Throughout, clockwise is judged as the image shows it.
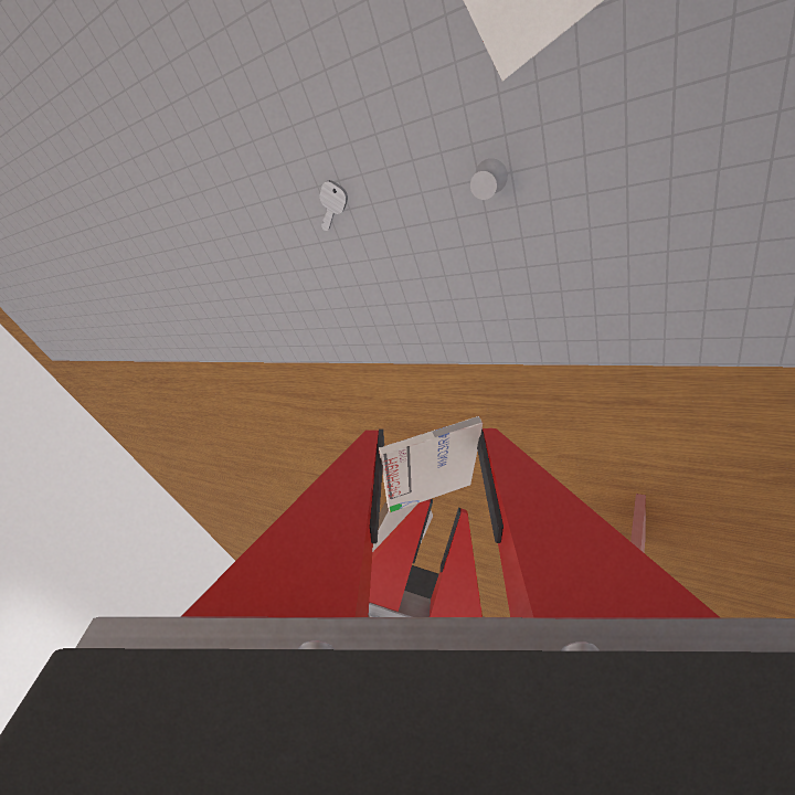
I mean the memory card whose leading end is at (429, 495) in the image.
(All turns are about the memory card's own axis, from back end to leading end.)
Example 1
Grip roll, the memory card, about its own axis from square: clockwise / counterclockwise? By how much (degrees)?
Counterclockwise, 20°
